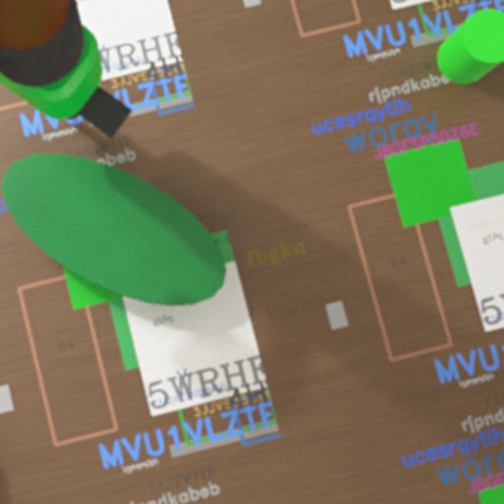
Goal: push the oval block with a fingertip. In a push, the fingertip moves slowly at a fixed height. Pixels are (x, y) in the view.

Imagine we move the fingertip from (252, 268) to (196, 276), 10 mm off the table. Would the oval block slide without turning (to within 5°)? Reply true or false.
false
